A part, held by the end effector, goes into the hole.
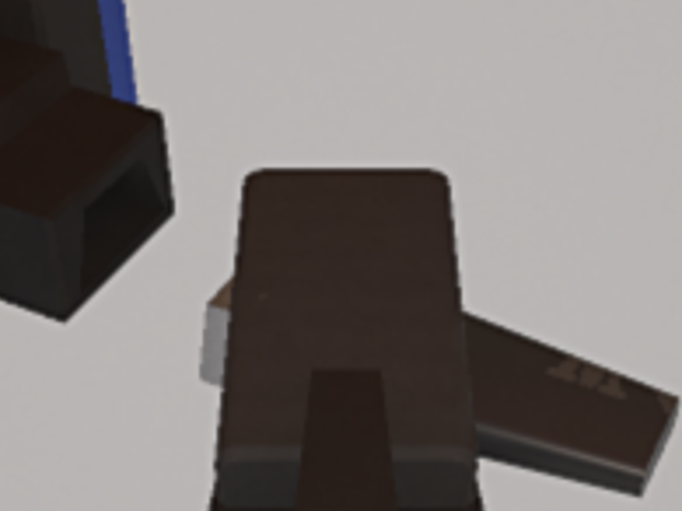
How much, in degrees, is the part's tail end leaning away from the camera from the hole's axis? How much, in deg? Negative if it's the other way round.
0
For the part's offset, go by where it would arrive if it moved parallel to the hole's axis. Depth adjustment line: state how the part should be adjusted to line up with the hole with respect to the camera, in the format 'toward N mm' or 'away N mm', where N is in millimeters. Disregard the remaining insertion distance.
toward 2.0 mm
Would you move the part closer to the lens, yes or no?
Yes
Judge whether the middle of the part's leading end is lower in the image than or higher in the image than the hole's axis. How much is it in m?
lower, 0.0034 m
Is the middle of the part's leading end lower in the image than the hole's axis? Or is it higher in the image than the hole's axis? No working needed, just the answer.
lower
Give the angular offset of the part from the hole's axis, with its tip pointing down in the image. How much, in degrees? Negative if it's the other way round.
1
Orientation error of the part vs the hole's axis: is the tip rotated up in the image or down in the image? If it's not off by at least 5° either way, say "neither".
neither
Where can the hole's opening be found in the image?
[119, 217]
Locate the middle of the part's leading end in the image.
[231, 307]
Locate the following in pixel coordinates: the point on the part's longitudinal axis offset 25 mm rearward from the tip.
[586, 422]
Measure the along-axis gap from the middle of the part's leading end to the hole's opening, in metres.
0.0093 m
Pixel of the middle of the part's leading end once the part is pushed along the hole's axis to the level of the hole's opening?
[117, 268]
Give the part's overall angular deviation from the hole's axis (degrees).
1°
